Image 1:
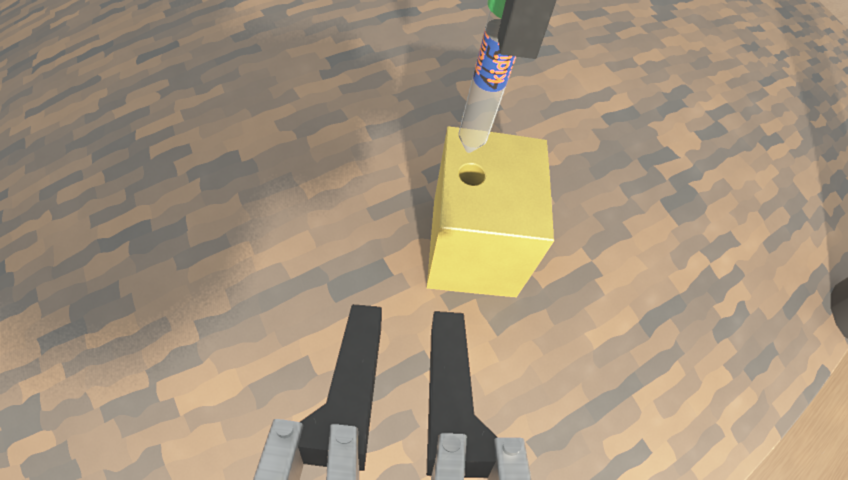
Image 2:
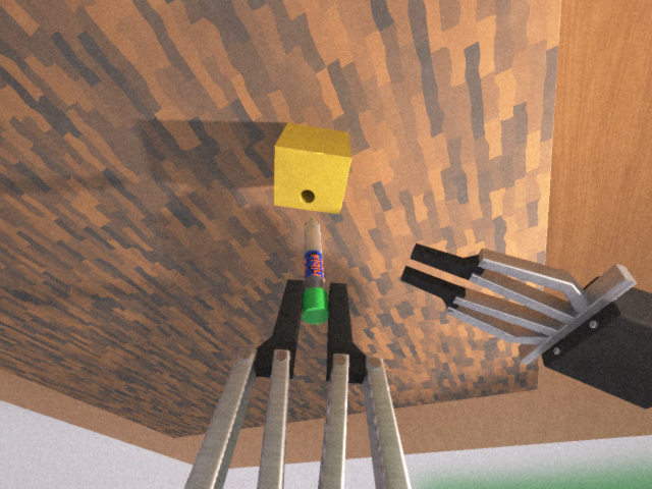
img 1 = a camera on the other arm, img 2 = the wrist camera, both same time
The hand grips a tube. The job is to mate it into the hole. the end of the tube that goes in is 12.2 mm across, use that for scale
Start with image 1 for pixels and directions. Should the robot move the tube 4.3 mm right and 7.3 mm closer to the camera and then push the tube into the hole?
Not yet. That move goes the wrong way. Tilt the tube's back end 5° farther from the camera, pivoting on its tip. Move the tube 4.3 mm right and 7.3 mm farther from the camera. Then guide it straight in.
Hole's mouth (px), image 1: (472, 174)
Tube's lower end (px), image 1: (468, 149)
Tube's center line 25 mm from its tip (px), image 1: (479, 115)
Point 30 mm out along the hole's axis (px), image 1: (483, 134)
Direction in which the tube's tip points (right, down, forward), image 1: [-0.08, 0.38, 0.92]
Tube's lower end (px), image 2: (311, 219)
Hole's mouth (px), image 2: (307, 196)
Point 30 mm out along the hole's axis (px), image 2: (303, 215)
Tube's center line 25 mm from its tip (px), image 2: (312, 237)
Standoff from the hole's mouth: 25.9 mm
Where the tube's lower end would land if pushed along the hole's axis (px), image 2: (313, 203)
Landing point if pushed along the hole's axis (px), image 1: (460, 183)
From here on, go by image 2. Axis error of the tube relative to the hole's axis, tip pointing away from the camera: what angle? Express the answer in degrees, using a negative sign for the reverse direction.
1
